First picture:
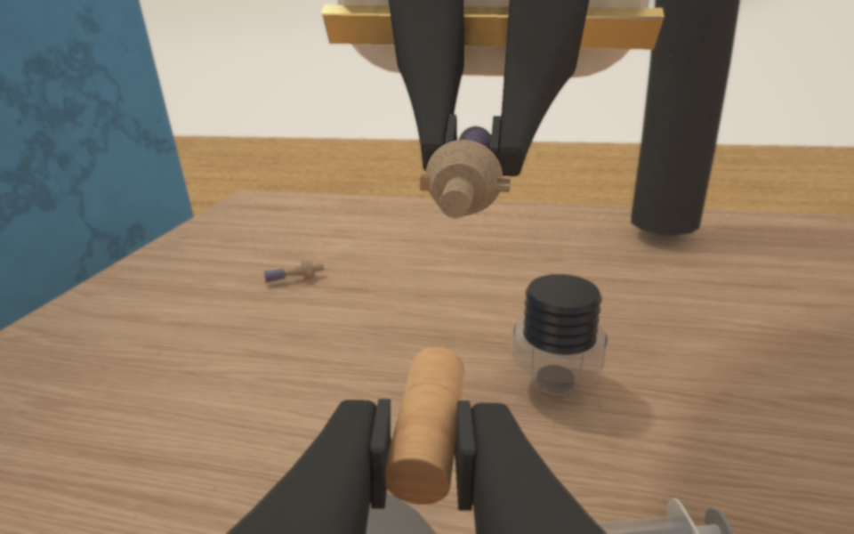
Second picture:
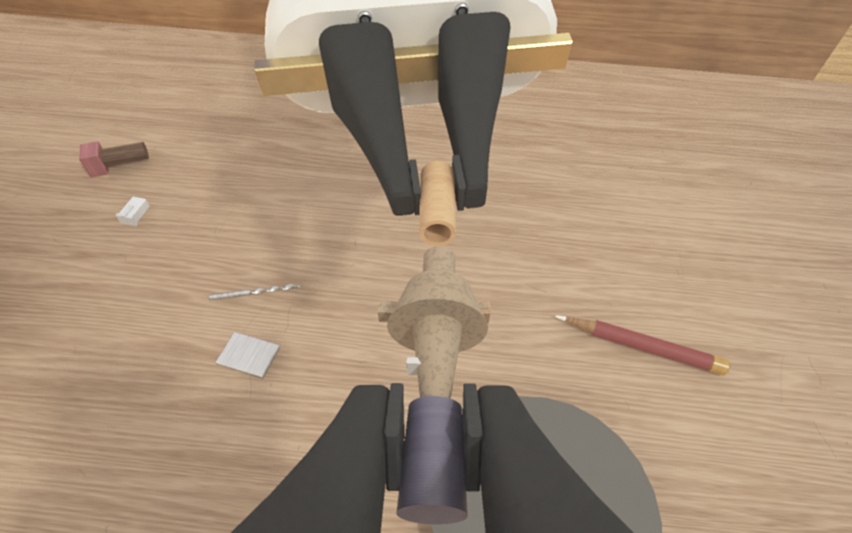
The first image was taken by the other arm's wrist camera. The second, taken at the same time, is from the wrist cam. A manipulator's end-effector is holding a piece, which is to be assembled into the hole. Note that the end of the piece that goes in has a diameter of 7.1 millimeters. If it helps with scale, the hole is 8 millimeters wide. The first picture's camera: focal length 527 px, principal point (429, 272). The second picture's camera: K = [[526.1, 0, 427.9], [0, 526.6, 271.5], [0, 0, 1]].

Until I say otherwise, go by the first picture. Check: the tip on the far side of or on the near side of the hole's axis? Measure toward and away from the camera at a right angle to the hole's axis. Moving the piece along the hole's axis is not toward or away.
Near side

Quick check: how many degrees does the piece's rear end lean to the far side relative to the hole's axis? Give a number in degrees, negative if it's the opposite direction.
+1
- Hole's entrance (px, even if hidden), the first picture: (437, 368)
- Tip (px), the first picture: (454, 204)
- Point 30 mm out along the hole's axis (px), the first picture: (452, 290)
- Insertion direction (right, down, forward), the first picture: [-0.14, 0.50, -0.86]
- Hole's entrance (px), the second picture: (437, 233)
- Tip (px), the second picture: (439, 256)
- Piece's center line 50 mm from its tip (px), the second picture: (432, 489)
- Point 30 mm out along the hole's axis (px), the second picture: (438, 316)
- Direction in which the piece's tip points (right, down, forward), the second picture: [0.04, -0.78, 0.63]
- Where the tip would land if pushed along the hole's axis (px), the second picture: (438, 170)
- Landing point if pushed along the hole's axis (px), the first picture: (438, 269)
